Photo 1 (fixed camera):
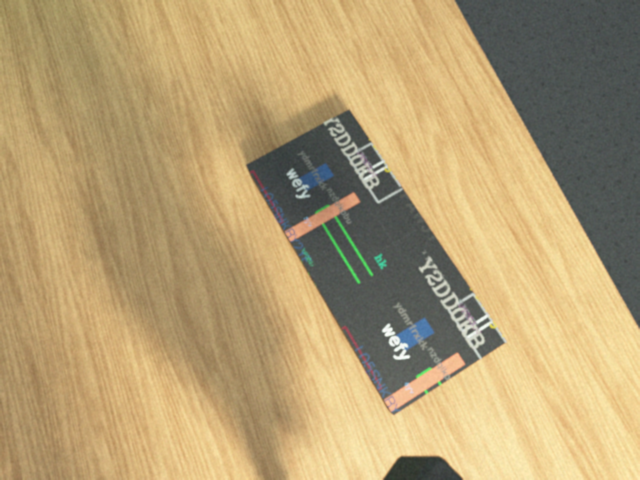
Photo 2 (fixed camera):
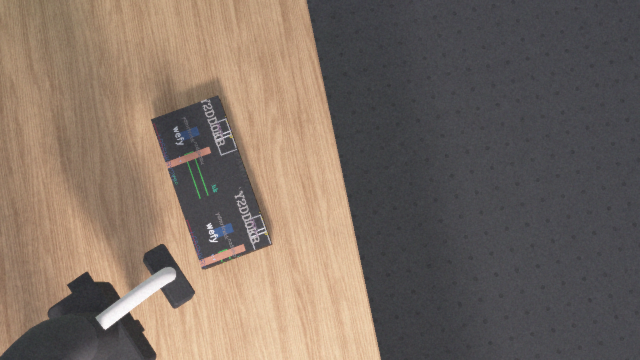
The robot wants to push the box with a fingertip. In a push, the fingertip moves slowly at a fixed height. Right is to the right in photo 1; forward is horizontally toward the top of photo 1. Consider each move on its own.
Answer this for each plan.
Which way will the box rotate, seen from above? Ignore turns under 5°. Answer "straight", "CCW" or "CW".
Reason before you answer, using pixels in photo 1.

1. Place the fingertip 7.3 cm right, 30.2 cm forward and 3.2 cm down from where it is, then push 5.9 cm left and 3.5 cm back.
Center of mass: (367, 252)
Path: (402, 97) to (324, 139)
Looking along the push, its line passes 8.8 cm right of the center of mass.
Pushing on the right turns it counterclockwise.
Answer: CCW

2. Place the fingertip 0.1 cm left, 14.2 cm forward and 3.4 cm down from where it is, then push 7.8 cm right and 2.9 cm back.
Center of mass: (367, 252)
Path: (303, 310) to (421, 354)
Looking along the push, its line passes 5.3 cm right of the center of mass.
Pushing on the right turns it counterclockwise.
Answer: CCW

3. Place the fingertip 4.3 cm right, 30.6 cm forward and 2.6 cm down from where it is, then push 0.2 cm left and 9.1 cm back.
Center of mass: (367, 252)
Path: (363, 87) to (364, 202)
Looking along the push, its line passes 0.3 cm right of the center of mass.
The fingertip meets that side 58° from head-on, so it slides along it, and the force ends up right of the center of mass.
That turns it counterclockwise.
Answer: CCW

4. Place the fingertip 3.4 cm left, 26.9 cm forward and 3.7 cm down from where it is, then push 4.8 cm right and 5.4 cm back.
Center of mass: (367, 252)
Path: (260, 139) to (325, 208)
The line of the push goes through the center of mass.
That leaves almost no lever to turn it.
Answer: straight

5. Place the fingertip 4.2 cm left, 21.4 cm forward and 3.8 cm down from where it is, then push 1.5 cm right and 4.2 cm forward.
Center of mass: (367, 252)
Path: (247, 210) to (269, 156)
Looking along the push, its line passes 9.1 cm left of the center of mass.
Pushing on the left turns it clockwise.
Answer: CW

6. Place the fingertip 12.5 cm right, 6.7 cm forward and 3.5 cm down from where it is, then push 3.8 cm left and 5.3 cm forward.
Center of mass: (367, 252)
Path: (500, 430) to (435, 343)
The line of the push goes through the center of mass.
That leaves almost no lever to turn it.
Answer: straight

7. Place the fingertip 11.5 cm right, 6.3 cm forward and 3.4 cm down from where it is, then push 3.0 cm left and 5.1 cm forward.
Center of mass: (367, 252)
Path: (486, 437) to (432, 352)
Looking along the push, its line passes 0.1 cm right of the center of mass.
That leaves almost no lever to turn it.
Answer: straight
